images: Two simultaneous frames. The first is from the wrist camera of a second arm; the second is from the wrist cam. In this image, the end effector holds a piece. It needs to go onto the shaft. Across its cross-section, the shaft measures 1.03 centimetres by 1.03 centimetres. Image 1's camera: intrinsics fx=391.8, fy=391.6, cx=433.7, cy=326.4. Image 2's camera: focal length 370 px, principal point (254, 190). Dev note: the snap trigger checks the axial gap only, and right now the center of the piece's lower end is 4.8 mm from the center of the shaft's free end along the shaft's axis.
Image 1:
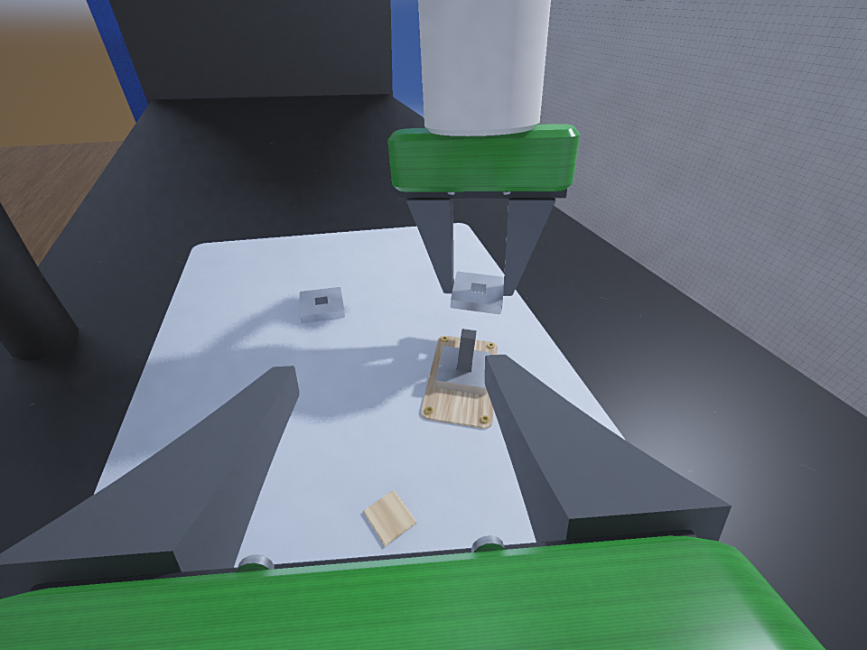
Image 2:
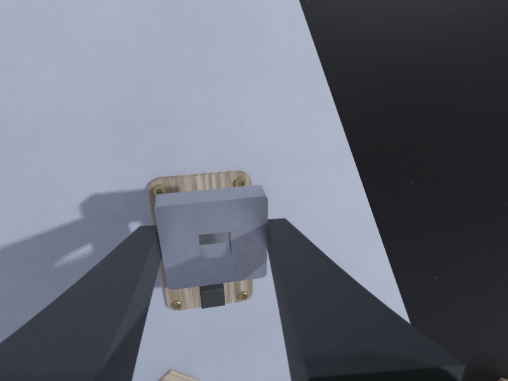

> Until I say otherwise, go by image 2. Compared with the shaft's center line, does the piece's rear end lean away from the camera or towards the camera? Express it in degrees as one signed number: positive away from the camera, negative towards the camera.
+2

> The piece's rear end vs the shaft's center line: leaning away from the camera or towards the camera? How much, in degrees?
2° away

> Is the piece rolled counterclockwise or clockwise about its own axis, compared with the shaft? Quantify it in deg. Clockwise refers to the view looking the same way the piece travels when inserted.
0°

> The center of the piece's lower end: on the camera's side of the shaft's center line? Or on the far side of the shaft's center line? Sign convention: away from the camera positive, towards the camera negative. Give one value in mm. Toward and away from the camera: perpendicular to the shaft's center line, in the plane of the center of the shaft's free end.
-39

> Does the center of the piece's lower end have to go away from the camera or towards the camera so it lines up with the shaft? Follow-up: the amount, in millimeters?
39 mm away
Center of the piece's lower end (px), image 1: (477, 296)
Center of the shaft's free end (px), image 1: (468, 333)
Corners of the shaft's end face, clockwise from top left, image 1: (462, 328), (475, 330), (474, 339), (461, 337)
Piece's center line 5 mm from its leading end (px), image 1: (478, 291)
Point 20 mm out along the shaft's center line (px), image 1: (471, 310)
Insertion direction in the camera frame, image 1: [-0.04, 0.76, 0.64]
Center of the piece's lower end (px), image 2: (213, 231)
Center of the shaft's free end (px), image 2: (212, 299)
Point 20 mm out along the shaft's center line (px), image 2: (217, 338)
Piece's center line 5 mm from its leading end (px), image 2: (214, 240)
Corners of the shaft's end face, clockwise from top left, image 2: (201, 293), (222, 290), (223, 305), (203, 308)
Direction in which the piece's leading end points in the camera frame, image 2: [-0.18, -0.51, 0.84]
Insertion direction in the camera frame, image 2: [-0.18, -0.49, 0.86]
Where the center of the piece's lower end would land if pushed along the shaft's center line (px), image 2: (212, 224)
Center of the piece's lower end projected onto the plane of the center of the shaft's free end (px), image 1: (476, 301)
